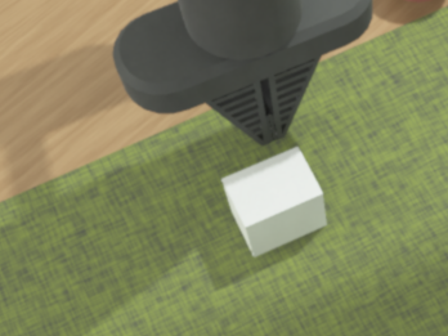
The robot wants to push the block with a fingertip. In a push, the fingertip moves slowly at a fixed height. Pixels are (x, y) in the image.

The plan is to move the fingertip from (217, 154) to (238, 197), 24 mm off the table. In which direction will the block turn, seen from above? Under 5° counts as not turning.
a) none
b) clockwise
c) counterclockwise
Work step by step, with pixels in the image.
In the image, it goes mostly down.
The center of mass is at (275, 202).
The push's line passes left of the center of mass.
Pushing down, left of the center of mass, turns it counterclockwise.
Answer: c
